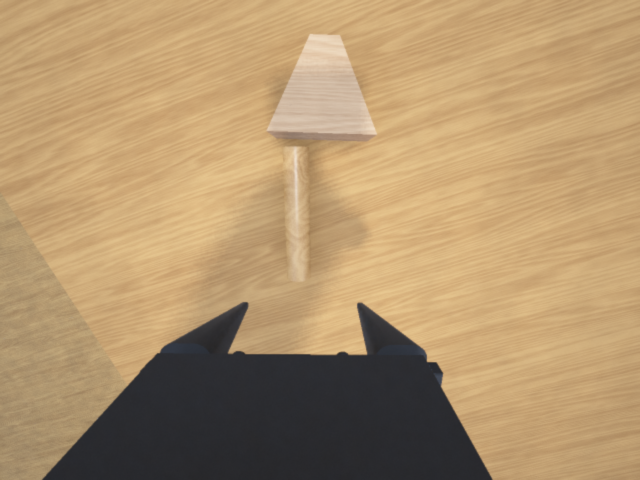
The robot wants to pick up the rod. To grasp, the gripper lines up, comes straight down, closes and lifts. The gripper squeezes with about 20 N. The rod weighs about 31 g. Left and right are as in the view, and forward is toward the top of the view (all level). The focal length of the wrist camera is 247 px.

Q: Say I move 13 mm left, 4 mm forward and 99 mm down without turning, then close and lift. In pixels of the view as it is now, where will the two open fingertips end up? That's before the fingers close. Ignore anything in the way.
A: (264, 245) and (328, 245)

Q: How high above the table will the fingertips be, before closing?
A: 23 mm

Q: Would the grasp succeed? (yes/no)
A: no

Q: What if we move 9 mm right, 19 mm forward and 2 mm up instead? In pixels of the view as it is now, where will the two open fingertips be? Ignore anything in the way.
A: (262, 273) and (377, 274)

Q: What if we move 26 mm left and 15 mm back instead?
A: (203, 329) and (309, 330)
